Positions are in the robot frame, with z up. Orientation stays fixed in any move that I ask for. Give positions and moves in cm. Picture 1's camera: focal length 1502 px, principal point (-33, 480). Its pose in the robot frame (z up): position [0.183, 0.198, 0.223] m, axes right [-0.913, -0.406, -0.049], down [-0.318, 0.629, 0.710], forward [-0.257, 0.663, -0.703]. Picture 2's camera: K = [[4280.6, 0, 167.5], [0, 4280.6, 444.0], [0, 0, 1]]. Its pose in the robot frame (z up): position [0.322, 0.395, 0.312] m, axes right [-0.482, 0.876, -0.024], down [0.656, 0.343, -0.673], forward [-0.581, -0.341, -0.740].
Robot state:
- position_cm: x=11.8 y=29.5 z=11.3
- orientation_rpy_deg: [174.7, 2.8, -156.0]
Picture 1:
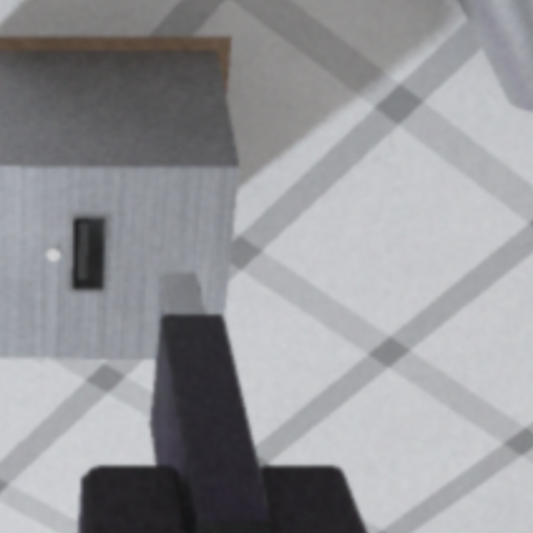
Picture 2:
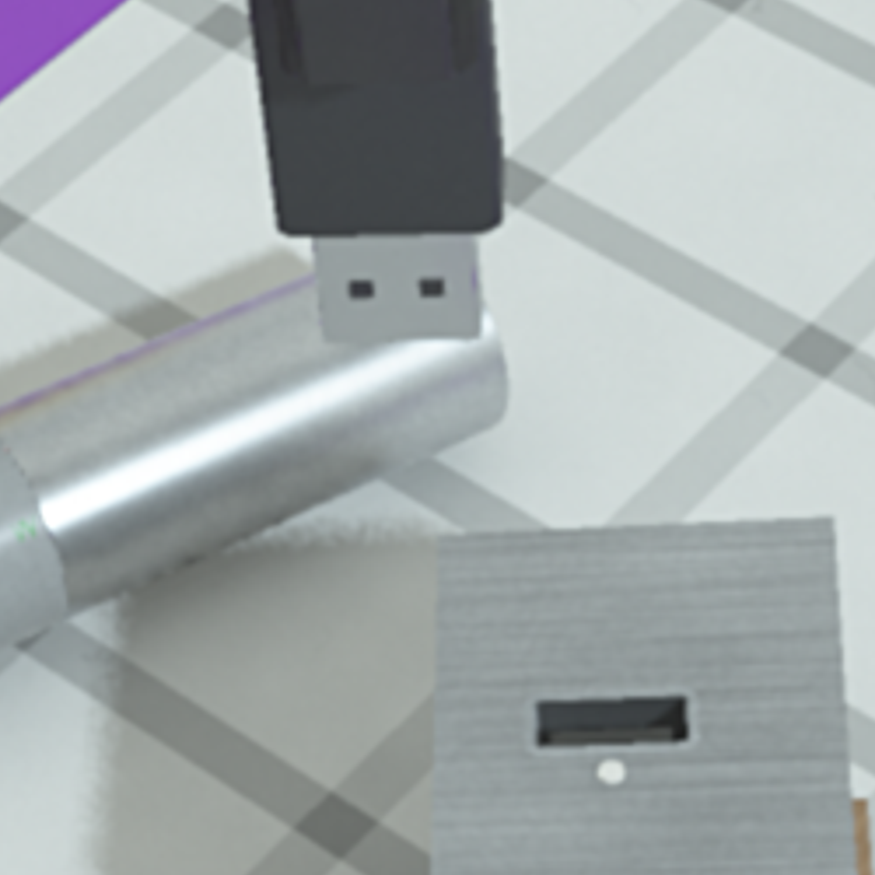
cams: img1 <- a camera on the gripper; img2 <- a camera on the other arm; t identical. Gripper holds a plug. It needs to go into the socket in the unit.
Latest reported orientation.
[174.7, 2.8, -156.0]
